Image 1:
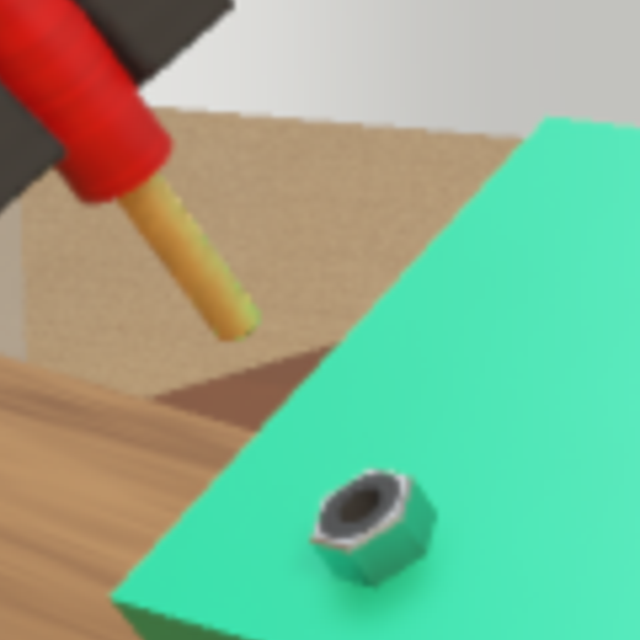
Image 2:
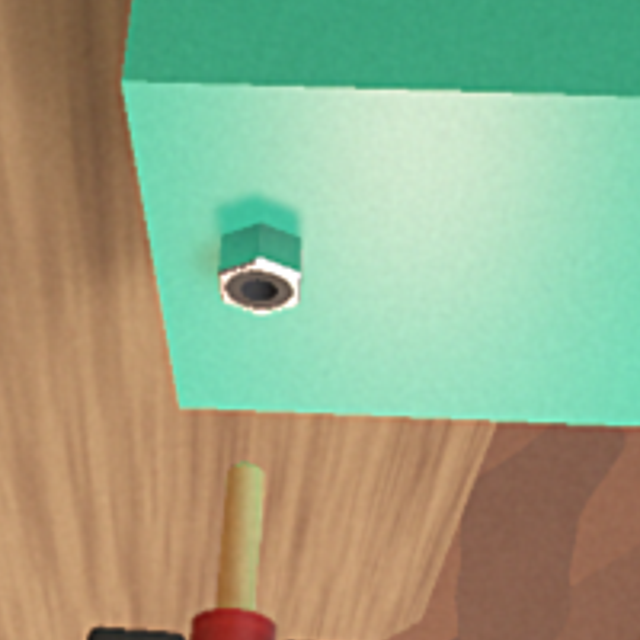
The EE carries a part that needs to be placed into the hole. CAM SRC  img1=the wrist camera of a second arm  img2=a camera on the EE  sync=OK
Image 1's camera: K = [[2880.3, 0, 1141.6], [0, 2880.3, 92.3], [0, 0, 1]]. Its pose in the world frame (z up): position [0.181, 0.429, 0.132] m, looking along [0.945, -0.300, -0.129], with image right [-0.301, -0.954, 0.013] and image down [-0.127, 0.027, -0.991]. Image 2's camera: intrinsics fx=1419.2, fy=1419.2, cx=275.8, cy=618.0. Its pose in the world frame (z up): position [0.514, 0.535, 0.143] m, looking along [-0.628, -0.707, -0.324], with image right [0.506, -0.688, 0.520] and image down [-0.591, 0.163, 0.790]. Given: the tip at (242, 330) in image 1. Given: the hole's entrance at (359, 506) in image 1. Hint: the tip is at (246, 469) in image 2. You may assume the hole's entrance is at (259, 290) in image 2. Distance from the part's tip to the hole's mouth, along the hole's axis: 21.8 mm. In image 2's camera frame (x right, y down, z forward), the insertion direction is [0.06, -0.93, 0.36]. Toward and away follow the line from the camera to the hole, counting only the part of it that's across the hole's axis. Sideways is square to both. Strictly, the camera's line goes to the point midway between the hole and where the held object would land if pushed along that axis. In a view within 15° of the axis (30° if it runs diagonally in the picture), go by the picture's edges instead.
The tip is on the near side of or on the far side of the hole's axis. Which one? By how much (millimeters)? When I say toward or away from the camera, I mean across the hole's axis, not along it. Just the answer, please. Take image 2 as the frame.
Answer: 0.7 mm to the far side
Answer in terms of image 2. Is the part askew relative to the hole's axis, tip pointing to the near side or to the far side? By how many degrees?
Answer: 3° to the far side
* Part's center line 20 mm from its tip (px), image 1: (111, 150)
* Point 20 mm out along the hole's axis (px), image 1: (247, 345)
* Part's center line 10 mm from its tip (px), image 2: (239, 554)
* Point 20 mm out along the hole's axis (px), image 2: (246, 450)
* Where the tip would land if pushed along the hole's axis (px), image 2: (259, 293)
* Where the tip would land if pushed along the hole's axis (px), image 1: (365, 507)
